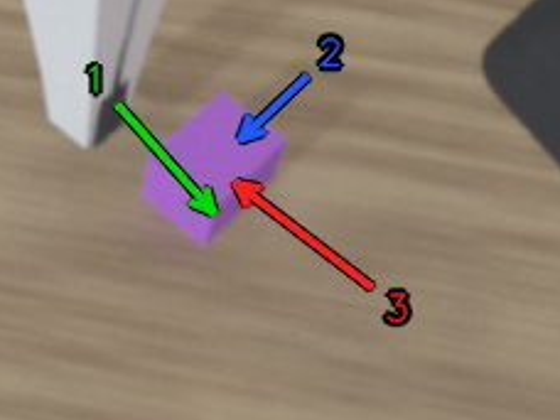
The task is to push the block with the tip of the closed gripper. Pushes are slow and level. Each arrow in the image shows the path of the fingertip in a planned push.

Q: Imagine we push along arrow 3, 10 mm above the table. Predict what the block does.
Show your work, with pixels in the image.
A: The push goes from (370, 286) to (237, 184).
In the image, it goes mostly left.
The center of mass is at (213, 168).
The push's line passes through the center of mass.
Pushing left, through the center of mass, slides it with almost no turn.
Answer: It slides along with almost no turn.
